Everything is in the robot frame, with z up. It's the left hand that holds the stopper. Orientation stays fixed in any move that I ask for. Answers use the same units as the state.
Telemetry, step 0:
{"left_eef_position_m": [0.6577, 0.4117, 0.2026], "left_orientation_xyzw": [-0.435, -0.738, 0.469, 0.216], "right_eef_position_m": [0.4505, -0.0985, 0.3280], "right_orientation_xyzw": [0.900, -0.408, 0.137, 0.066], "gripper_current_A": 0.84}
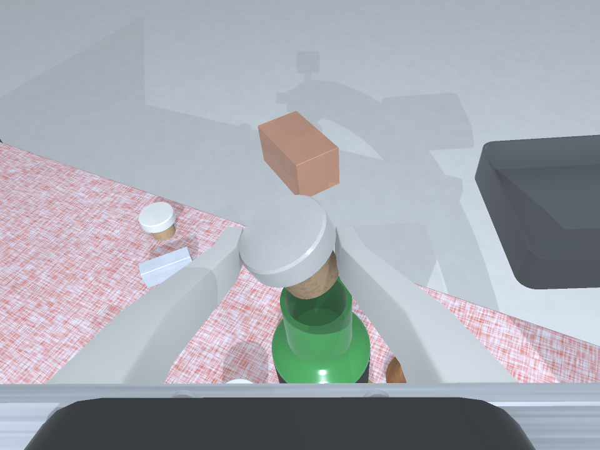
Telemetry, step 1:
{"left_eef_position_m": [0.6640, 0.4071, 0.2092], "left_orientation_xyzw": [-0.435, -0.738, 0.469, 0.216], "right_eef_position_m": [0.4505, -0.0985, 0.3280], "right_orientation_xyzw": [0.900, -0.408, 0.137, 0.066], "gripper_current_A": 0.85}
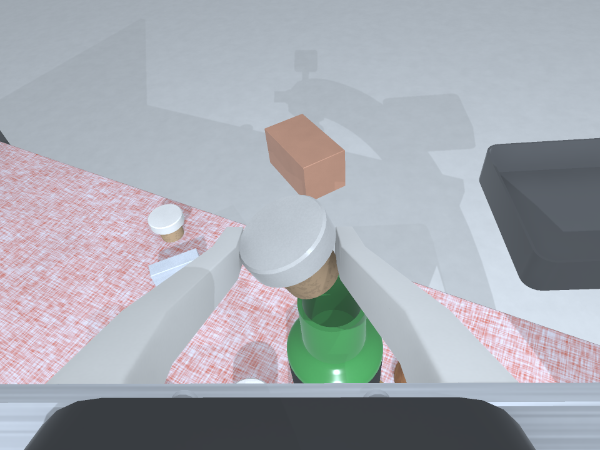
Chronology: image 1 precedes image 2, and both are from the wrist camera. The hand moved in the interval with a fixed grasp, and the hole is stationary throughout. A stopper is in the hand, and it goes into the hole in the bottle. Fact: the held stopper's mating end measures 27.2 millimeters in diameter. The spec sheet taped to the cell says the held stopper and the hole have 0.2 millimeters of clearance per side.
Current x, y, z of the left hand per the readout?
[0.6640, 0.4071, 0.2092]
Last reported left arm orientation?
[-0.435, -0.738, 0.469, 0.216]
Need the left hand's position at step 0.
[0.6577, 0.4117, 0.2026]
